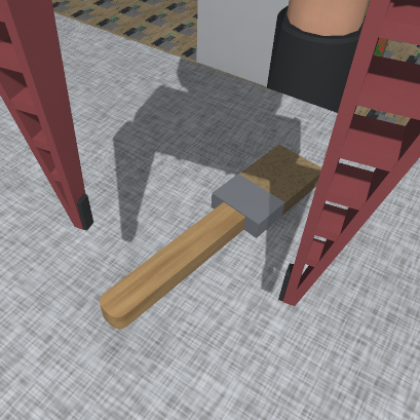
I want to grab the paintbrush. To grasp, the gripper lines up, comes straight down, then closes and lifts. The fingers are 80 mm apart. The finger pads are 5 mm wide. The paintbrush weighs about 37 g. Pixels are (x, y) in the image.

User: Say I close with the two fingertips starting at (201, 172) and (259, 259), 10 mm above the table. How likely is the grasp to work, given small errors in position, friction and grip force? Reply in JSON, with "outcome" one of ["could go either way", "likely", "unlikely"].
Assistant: {"outcome": "could go either way"}
